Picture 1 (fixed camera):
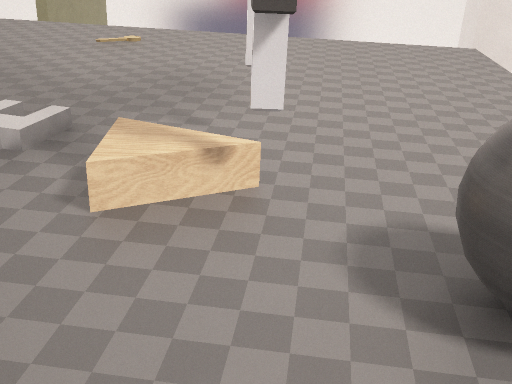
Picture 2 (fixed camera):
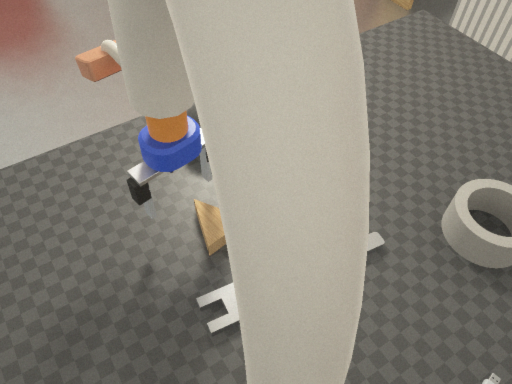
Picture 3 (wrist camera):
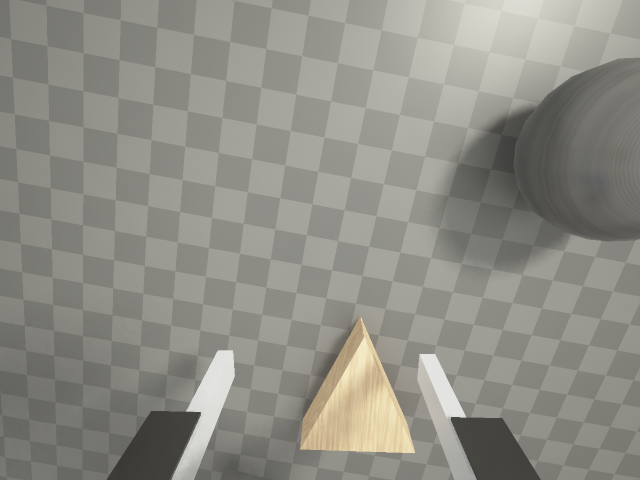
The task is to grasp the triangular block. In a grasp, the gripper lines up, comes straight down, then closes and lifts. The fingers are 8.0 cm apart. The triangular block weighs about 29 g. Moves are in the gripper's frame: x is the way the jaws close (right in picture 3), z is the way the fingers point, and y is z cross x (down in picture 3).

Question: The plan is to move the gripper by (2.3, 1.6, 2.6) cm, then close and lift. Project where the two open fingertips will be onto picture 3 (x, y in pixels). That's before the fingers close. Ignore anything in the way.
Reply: (292, 358) and (446, 360)

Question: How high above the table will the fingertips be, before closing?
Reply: 1.7 cm

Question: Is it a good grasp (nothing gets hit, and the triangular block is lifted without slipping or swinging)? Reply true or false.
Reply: true
